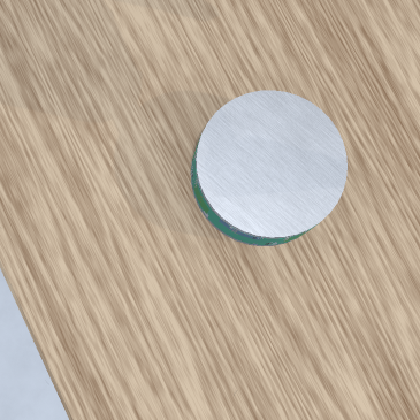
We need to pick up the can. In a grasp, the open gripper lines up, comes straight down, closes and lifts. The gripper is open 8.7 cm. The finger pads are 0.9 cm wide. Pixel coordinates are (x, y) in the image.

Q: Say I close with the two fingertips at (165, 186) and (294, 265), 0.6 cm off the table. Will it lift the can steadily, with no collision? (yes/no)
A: no
